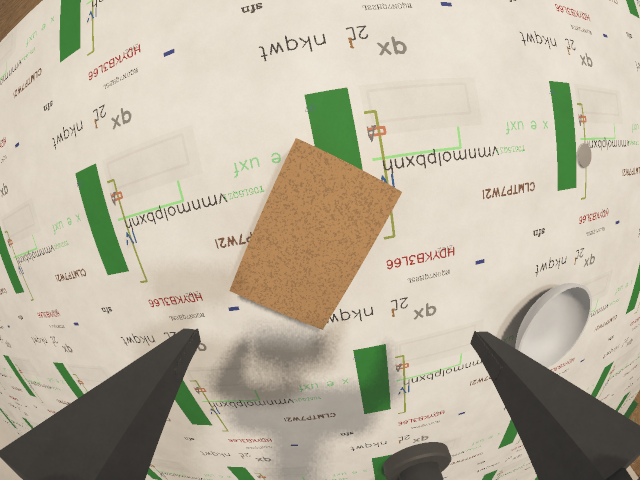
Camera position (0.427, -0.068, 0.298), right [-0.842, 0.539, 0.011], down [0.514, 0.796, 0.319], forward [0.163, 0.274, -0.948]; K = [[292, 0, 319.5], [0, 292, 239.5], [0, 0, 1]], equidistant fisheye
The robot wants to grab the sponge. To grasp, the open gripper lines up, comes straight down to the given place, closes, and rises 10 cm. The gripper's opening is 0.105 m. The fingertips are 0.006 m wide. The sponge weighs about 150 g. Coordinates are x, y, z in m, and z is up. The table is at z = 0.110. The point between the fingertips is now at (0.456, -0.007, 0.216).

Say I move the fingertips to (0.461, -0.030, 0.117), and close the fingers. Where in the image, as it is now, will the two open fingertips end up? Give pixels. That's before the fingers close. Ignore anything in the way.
(225, 221) and (384, 226)

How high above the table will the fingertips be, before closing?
0.007 m

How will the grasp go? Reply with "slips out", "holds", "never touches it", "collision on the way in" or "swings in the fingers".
holds

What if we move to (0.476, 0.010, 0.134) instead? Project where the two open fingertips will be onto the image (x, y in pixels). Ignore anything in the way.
(238, 290) and (398, 294)

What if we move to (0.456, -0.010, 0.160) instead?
(232, 269) and (425, 273)

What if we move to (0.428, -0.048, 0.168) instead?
(224, 182) and (447, 191)

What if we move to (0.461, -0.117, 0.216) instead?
(42, 113) and (307, 72)

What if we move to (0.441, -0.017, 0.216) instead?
(208, 298) and (496, 300)

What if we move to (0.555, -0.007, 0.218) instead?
(91, 394) and (269, 433)

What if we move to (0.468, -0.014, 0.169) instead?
(205, 280) and (408, 287)
